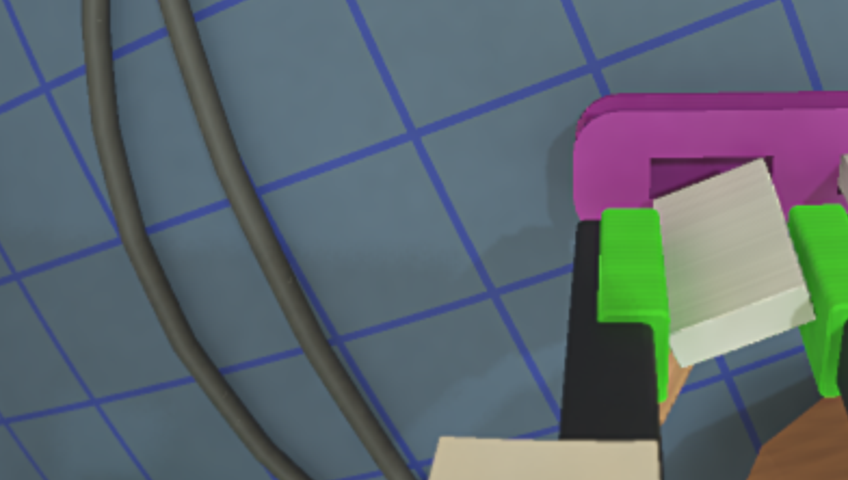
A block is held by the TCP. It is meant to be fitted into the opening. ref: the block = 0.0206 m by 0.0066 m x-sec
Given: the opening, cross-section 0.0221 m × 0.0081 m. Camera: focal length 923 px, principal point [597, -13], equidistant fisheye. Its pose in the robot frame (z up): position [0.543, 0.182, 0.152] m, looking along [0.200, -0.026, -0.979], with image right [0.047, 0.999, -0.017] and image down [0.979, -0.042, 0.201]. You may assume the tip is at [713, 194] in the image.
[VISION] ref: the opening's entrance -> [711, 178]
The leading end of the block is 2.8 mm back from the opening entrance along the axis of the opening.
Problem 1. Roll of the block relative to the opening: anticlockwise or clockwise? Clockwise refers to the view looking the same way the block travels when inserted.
anticlockwise
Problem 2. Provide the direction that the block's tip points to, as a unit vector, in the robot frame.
[-0.07, 0.00, -1.00]
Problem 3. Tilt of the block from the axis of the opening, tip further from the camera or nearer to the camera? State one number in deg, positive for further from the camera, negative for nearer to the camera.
-4
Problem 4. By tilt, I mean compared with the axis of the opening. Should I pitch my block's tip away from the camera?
Yes.
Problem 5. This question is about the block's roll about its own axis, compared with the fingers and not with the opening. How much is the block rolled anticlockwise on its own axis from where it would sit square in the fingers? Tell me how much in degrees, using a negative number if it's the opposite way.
23
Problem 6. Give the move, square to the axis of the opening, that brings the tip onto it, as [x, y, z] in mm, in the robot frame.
[-1.9, -0.1, 0.0]
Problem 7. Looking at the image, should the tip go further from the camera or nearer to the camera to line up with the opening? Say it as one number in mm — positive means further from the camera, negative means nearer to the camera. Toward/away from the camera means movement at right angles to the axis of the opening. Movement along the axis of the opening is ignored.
-2
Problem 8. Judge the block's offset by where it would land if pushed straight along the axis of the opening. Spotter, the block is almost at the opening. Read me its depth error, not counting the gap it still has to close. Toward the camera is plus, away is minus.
-2 mm
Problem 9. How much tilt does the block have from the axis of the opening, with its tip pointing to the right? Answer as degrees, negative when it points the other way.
1
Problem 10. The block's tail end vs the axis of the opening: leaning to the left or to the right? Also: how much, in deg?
left, 1 deg
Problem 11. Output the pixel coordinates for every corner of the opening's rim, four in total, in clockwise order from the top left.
[649, 157], [773, 156], [771, 197], [649, 199]
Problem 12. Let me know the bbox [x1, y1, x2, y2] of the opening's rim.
[649, 156, 773, 199]
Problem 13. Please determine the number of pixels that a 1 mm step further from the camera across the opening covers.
5.1
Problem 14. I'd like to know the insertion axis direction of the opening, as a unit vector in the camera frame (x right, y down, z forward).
[0.02, -0.20, 0.98]
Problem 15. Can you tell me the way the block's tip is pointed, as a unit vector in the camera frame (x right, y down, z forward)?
[0.02, -0.27, 0.96]
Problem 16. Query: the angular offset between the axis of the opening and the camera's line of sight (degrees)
24 deg
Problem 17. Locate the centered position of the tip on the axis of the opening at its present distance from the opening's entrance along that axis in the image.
[713, 184]
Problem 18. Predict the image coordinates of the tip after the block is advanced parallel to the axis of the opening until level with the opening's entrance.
[712, 187]
